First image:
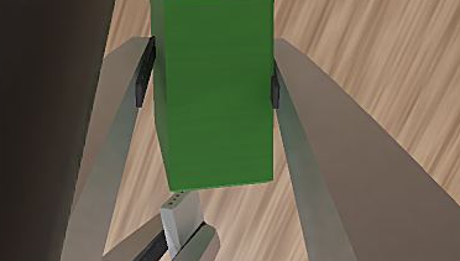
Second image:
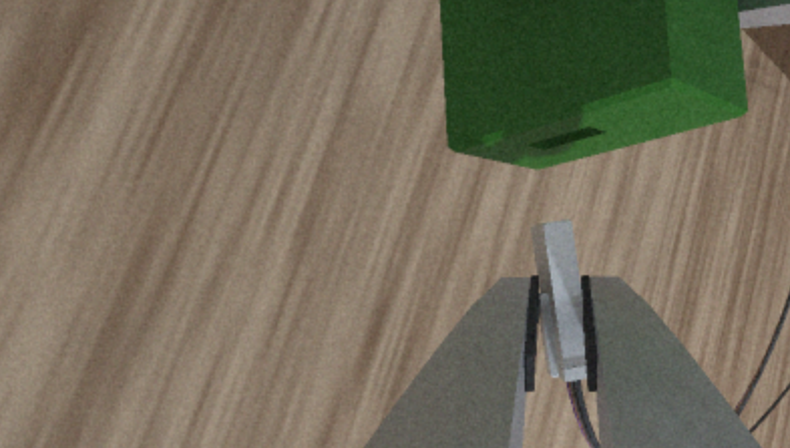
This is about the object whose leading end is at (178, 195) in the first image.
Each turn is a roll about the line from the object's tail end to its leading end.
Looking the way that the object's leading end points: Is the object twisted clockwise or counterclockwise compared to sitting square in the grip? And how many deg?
Clockwise, 11 degrees
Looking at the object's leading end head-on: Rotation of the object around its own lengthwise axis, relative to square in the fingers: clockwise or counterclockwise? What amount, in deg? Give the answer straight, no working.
Counterclockwise, 11 degrees
